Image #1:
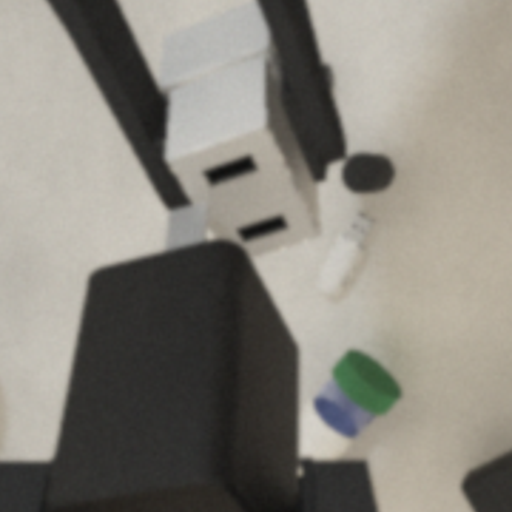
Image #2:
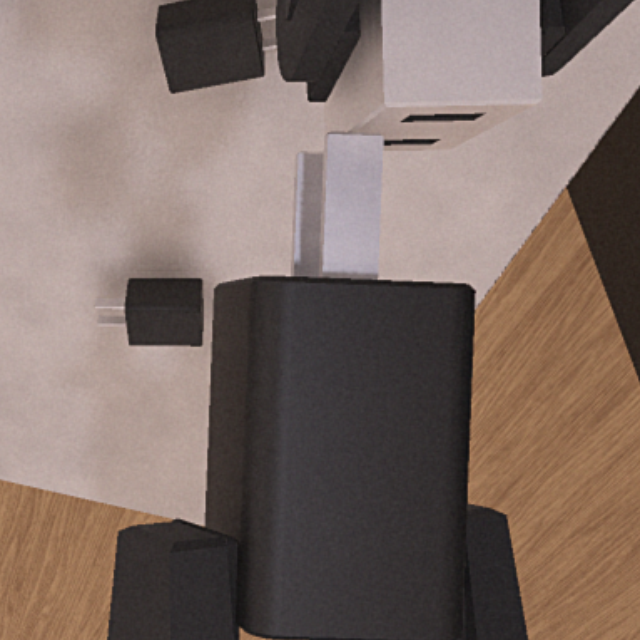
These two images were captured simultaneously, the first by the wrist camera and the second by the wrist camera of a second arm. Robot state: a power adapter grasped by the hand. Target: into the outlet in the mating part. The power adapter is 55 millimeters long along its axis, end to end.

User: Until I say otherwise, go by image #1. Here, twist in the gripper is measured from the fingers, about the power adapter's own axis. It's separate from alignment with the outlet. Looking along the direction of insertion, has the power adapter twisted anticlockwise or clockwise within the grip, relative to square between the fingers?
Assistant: anticlockwise
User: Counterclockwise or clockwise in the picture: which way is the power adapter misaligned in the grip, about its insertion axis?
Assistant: counterclockwise
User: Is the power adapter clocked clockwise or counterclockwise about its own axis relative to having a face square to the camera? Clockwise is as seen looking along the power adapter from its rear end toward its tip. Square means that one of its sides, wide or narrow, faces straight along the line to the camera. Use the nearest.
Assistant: counterclockwise
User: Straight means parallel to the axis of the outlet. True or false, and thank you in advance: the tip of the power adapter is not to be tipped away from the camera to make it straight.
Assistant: False
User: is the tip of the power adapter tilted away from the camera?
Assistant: no
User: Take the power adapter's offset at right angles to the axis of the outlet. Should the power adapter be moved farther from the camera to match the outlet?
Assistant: No
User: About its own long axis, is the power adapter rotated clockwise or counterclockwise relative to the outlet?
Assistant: clockwise
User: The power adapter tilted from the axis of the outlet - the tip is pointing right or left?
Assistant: right
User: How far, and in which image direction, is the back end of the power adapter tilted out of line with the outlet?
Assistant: 2° to the left
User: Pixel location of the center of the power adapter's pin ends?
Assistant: [205, 235]
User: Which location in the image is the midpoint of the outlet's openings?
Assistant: [247, 200]
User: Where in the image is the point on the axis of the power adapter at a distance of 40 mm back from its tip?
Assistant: [186, 446]
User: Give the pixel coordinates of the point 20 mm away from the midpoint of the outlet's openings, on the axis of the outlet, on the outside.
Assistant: [247, 292]
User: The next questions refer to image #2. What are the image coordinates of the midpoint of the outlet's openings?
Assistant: [421, 130]
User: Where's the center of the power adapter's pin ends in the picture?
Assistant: [336, 143]
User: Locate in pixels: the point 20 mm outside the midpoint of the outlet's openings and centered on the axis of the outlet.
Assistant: [426, 303]
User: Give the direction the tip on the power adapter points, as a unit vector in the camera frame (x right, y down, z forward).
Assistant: [0.04, -1.00, 0.00]
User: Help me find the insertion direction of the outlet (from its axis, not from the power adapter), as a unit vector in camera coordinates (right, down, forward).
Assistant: [-0.02, -1.00, 0.03]
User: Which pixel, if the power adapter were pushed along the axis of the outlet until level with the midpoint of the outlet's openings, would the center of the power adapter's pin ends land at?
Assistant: [336, 139]
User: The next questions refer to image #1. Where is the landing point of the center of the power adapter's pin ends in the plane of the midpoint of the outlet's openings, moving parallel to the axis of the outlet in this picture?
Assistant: [205, 233]
